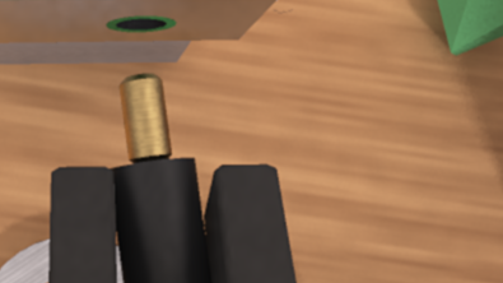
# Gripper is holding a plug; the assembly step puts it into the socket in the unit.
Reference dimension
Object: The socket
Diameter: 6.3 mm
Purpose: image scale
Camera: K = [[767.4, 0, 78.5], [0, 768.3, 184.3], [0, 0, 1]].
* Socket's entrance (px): (141, 24)
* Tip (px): (139, 76)
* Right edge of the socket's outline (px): (166, 23)
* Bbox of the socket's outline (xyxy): [115, 18, 166, 30]
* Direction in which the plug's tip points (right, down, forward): [-0.13, -0.99, 0.04]
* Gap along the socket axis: 6.1 mm
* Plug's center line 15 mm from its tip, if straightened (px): (141, 196)
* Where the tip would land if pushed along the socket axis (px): (139, 28)
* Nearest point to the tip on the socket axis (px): (141, 73)
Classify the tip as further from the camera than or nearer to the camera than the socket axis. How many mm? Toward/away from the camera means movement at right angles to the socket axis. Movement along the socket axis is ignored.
Further, 2.1 mm
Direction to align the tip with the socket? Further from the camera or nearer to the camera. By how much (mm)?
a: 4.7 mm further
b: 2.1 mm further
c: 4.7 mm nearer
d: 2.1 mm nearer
d
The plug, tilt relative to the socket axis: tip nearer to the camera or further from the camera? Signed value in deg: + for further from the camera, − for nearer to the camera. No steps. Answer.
0
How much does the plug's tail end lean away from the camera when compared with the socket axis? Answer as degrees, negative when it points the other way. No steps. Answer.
0
